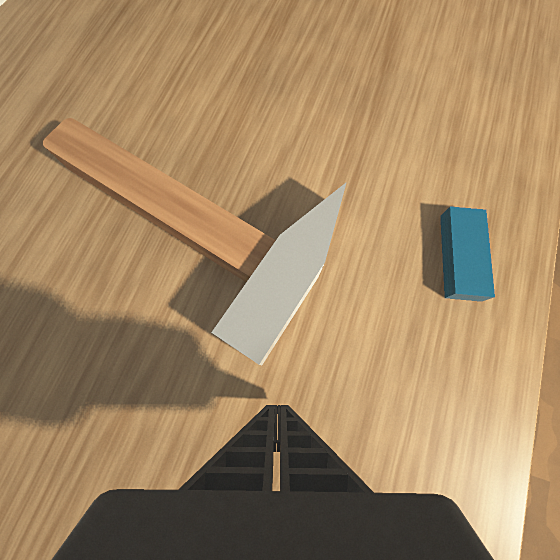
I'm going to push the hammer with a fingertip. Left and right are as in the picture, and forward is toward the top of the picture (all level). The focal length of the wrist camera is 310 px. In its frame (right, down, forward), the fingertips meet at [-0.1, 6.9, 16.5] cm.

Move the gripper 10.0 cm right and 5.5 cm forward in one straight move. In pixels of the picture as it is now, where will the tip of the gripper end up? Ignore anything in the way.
[450, 307]

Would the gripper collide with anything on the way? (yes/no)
no

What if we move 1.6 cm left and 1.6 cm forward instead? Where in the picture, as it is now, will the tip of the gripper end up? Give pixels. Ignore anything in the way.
[247, 378]

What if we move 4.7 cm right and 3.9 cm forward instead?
[361, 335]
